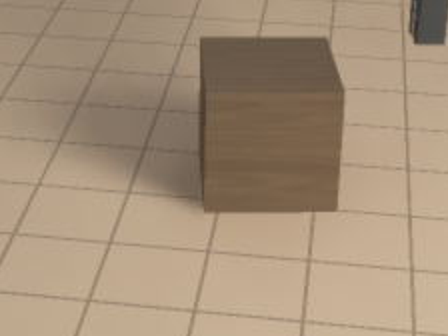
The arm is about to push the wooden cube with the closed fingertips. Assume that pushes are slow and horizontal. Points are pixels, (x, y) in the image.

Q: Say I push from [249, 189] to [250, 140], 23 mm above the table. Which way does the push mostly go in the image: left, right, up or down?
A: up

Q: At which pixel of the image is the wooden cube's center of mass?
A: [267, 122]

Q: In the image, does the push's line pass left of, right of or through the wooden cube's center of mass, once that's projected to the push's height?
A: Left of it

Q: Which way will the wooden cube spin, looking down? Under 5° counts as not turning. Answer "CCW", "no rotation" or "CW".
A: CW
